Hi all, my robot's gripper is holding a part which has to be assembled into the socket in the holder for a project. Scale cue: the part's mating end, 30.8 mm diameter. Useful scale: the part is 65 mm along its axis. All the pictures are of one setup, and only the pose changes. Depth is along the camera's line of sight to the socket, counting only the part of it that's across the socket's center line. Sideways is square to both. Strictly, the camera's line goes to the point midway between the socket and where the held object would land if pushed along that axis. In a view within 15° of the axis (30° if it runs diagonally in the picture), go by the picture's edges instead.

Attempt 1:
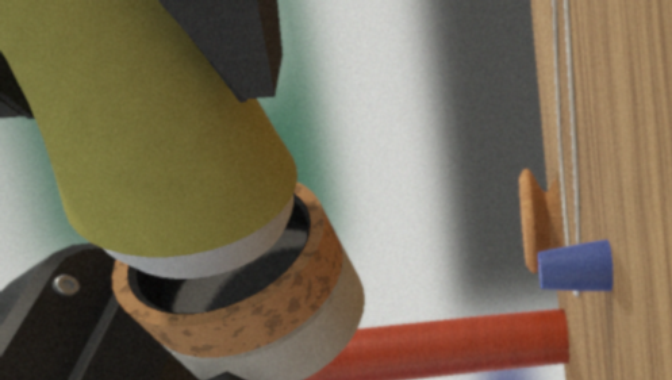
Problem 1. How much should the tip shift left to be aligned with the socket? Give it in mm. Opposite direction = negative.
0
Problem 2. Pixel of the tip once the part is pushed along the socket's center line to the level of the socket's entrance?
x=221, y=243

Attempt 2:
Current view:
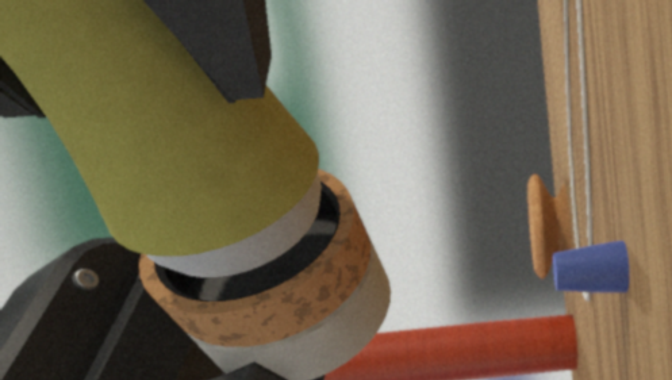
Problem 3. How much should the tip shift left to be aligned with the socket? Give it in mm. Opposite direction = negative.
0
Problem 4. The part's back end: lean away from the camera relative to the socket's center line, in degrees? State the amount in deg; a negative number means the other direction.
0.0
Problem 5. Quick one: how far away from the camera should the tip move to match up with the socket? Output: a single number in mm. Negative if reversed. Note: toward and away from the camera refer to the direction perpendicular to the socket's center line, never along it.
0
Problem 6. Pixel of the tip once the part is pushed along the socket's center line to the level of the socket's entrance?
x=249, y=231

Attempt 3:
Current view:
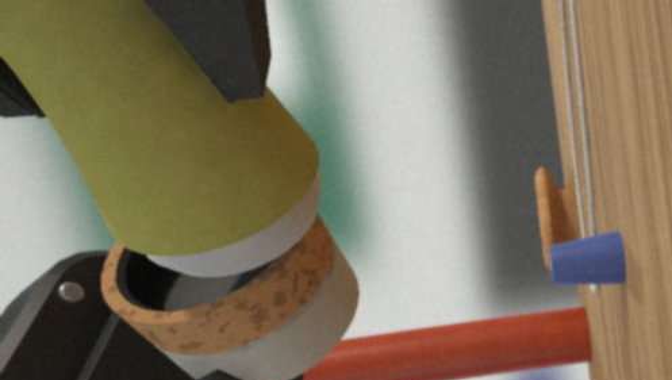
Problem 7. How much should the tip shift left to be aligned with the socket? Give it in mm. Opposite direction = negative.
7
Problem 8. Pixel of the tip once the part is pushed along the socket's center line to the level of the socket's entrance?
x=250, y=231
